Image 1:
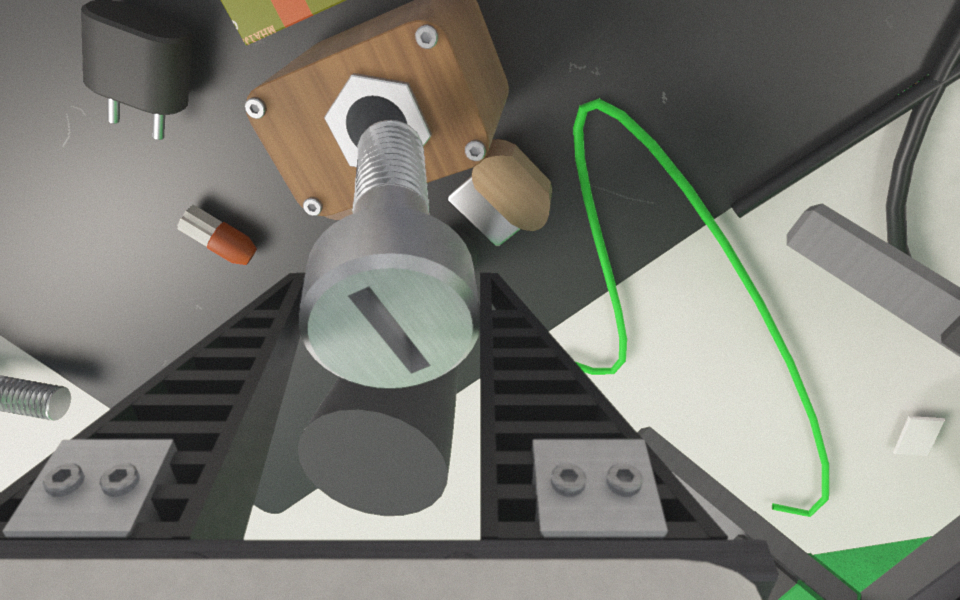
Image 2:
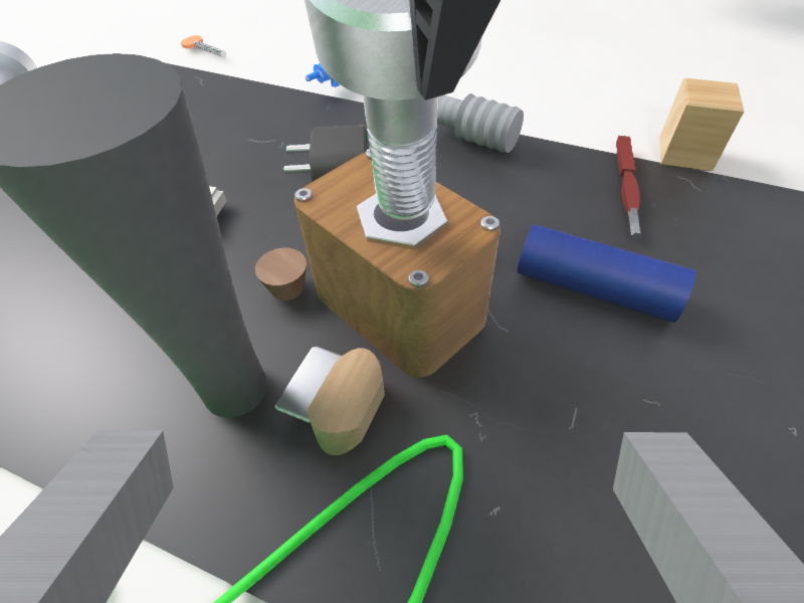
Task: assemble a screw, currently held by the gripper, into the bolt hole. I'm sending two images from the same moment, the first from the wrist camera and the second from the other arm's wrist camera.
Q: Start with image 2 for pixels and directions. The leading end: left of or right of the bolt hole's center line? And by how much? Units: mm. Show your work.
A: Leading end at [405, 196], bolt hole at [401, 212]
Gap along the axis ≈ 13.9 mm
Pushed straight in, it lands at [406, 227]
Its miss has a component of 4.6 px right
Scale that way ≈ 2.77 px/mm
Offset = 4.6 / 2.77 = 1.7 mm
Final answer: Right, 1.7 mm
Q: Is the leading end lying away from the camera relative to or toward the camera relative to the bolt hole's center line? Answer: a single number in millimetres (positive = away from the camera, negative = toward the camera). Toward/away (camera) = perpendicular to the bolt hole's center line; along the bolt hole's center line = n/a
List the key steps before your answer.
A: Image 2: leading end at [405, 196], bolt hole at [401, 212]
Image 1: leading end at [391, 149], bolt hole at [376, 127]
Let g be the gap along the axis, d the offset away from image 2's camera, and s the offset to the right in image 2
s ≈ 1.7 mm
In image 2 it looks 5.2 mm out along the axis: 0.75 g + 0.66 d = 5.2
In image 1 it looks 7.1 mm across the axis (right is positive): -0.95 d - 0.32 s = 7.1
Solving: g = 14.0 mm, d = -8.0 mm
Final answer: -8.0
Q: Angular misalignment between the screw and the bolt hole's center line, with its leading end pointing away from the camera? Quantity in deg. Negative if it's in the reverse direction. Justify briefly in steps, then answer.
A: If it were straight, the screw would be seen about 51° from end-on
It's seen about 35° from end-on
Its rear end leans 51 - 35 = 16° toward the camera, so its leading end points away from the camera
Final answer: 16
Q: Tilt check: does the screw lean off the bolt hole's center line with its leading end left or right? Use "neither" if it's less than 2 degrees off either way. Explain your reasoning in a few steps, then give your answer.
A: Leading end at [405, 196]
50 mm back along its center line: [399, 77]
If it were straight, that would be at [400, 45]
The difference has a component of 2.2 px left
At about 3.94 px/mm, that's 2.2 / 3.94 = 0.6 mm
Its rear end leans asin(0.6 / 50) = 1° that way, so its leading end points right
Final answer: neither
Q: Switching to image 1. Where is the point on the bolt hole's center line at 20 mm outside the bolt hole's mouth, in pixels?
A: [358, 151]
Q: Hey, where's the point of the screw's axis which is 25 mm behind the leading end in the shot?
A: [391, 193]
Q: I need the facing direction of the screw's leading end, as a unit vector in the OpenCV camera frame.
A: [-0.10, -0.65, 0.76]
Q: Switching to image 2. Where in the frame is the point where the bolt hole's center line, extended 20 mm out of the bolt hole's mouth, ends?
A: [399, 166]
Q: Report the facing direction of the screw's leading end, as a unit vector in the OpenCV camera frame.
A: [0.03, 0.40, 0.92]
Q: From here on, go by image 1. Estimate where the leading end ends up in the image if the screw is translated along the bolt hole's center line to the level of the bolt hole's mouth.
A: [402, 132]
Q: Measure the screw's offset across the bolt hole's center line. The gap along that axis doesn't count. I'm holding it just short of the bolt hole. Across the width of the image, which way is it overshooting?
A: To the right.
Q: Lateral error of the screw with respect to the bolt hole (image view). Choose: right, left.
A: Right
